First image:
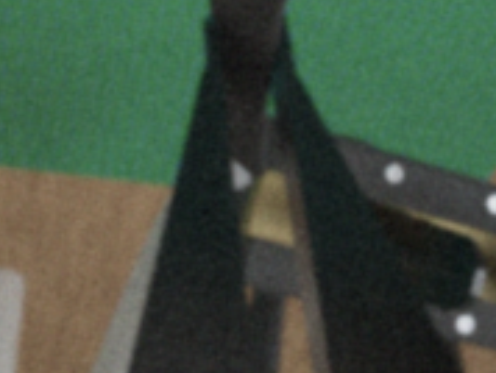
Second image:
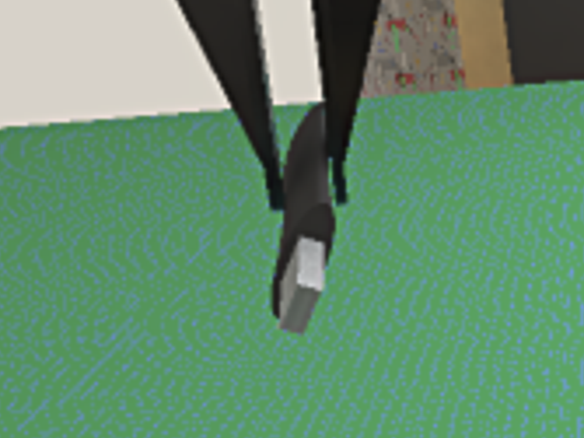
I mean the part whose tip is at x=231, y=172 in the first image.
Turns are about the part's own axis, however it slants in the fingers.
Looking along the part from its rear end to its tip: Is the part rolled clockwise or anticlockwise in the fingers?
anticlockwise
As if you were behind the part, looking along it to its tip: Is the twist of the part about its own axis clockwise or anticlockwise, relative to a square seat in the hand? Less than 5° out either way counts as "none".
anticlockwise
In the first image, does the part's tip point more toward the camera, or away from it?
away
